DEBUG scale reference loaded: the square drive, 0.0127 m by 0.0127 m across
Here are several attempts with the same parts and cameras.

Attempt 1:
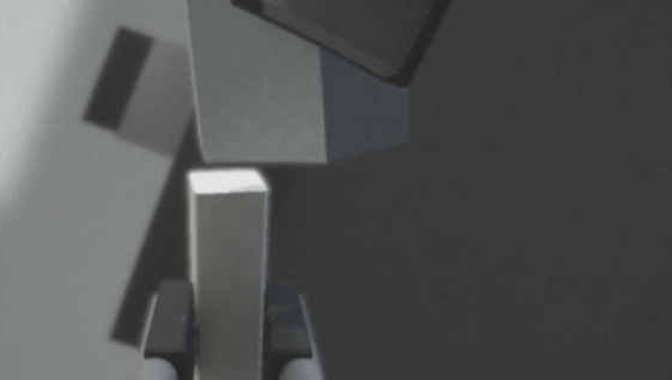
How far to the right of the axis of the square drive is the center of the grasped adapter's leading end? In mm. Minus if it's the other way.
10.6
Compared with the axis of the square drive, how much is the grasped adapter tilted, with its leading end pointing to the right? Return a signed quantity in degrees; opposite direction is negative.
6
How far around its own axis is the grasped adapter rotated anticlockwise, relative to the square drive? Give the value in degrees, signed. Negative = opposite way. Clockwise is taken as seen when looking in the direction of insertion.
-3
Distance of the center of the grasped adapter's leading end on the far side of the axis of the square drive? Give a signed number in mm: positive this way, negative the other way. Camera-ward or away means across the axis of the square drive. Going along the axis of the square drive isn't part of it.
-23.3

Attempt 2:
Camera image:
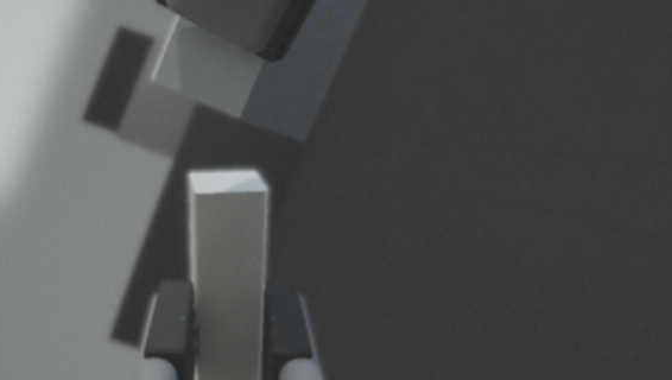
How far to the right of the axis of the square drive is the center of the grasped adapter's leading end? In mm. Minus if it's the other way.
-0.7
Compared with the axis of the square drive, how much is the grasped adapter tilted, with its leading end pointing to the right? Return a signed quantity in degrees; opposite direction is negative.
-22
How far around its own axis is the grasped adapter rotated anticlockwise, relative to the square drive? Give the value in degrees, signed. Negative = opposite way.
0
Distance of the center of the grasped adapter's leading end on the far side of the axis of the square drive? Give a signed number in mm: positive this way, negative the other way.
-4.0

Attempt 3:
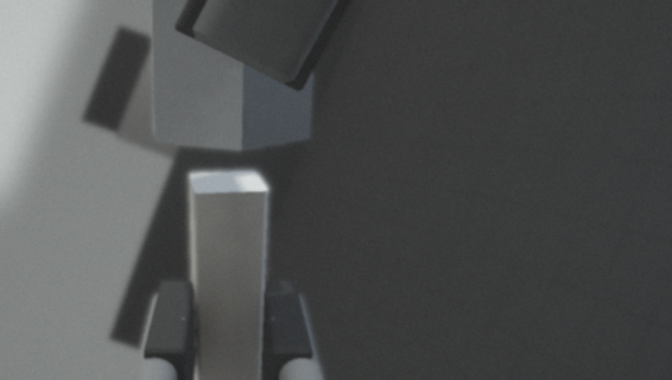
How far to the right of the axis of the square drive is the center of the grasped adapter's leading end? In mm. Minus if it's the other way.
0.0
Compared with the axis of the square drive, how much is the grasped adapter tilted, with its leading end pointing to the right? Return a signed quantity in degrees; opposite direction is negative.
0
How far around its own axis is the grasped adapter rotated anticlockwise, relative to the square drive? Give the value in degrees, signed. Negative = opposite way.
0
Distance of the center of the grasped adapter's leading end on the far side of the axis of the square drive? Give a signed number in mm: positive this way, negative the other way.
0.0

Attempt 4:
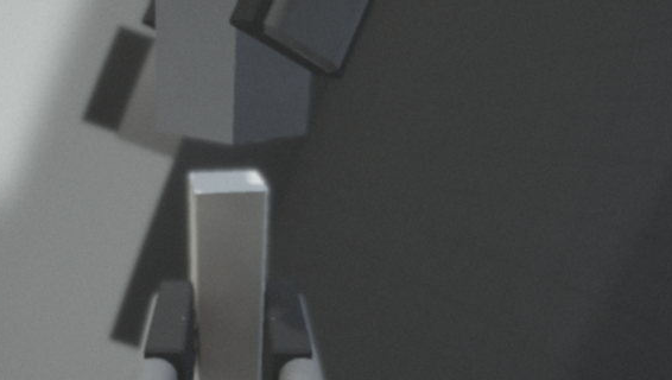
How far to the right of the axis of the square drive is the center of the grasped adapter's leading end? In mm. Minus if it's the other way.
0.6
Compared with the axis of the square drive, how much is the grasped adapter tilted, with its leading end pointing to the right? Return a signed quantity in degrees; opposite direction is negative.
-1
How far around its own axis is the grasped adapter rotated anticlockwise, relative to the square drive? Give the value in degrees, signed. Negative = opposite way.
-8
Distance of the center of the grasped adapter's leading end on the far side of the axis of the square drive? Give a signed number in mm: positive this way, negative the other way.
5.5

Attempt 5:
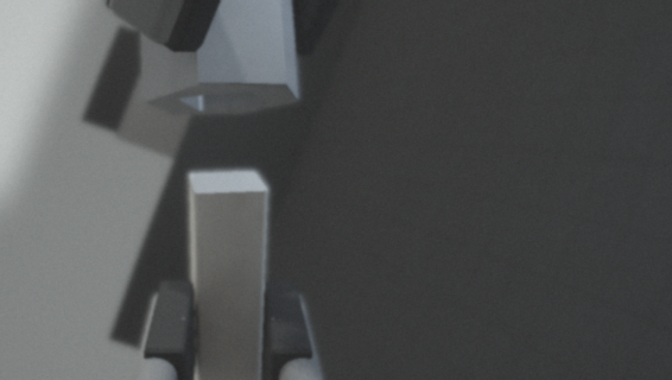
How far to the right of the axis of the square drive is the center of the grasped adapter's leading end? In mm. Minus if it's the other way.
-0.7
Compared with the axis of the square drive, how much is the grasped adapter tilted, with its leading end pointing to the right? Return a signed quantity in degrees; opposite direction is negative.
3
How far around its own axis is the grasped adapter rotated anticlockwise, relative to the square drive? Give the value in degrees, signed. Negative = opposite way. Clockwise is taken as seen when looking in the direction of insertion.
-23
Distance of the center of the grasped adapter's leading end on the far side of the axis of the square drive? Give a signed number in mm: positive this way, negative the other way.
5.9

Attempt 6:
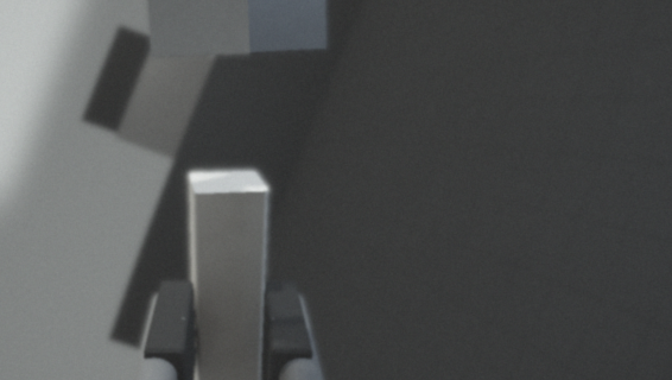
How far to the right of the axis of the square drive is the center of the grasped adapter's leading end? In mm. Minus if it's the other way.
0.8
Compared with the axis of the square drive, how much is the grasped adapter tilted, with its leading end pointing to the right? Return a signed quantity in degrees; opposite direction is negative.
3
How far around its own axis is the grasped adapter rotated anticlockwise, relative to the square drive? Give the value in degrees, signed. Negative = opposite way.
0
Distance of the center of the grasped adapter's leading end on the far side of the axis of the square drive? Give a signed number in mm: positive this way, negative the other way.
-7.2

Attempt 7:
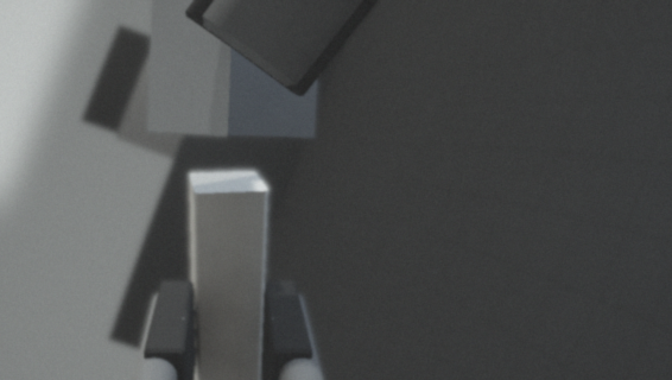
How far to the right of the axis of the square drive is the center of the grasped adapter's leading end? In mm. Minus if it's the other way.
0.9
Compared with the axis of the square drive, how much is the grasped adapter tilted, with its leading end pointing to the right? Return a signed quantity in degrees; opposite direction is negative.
-2
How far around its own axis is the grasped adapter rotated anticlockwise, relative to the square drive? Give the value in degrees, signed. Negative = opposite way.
-12
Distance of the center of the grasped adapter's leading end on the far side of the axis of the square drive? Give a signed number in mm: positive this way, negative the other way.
-5.3

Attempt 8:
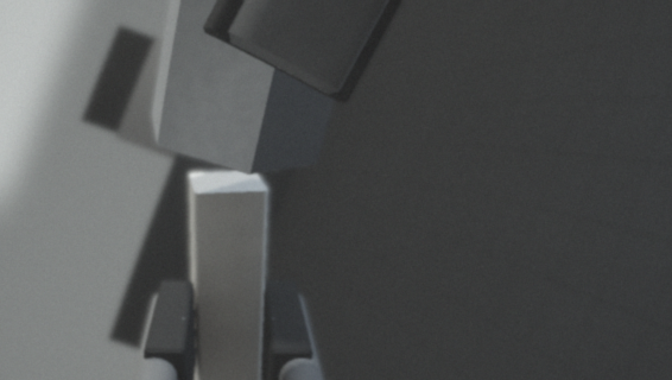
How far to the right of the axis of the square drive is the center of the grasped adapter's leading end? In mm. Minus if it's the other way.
0.6
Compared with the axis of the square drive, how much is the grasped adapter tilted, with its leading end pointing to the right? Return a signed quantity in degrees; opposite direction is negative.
-10
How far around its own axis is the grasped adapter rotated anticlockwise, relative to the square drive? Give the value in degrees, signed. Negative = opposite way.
3
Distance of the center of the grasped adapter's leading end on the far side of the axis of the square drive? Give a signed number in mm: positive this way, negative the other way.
-5.6
